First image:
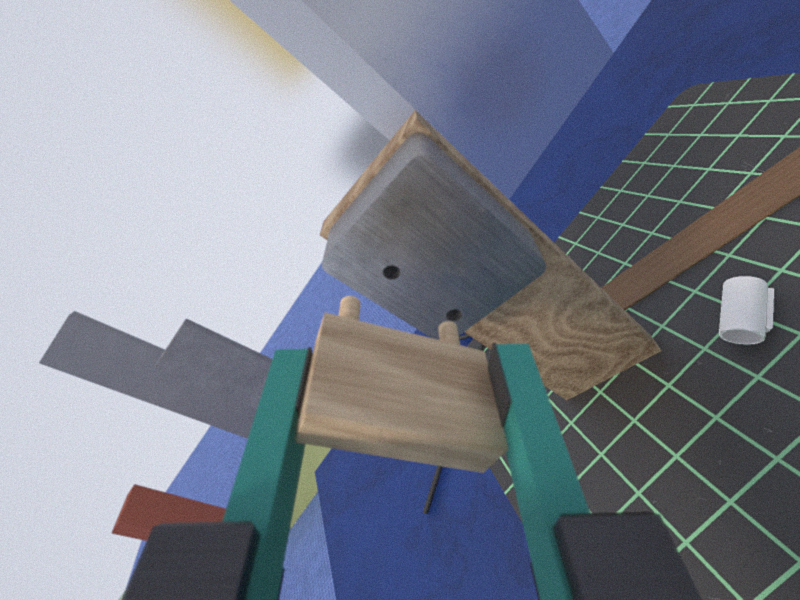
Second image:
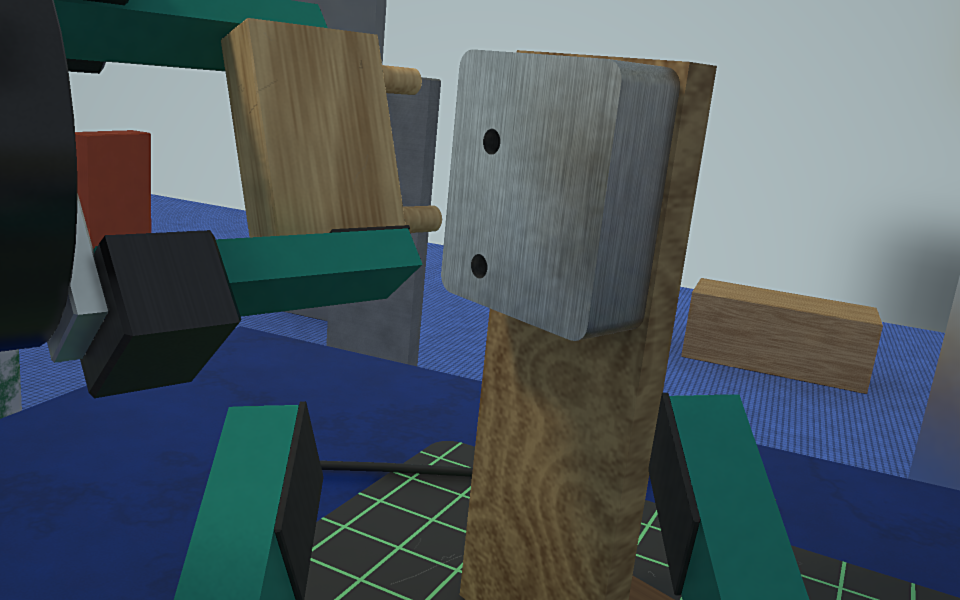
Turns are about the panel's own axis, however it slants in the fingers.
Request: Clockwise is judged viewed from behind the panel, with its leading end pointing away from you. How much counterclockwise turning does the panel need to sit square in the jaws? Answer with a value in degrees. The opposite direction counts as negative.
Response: +21

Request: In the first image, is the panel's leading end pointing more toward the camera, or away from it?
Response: away
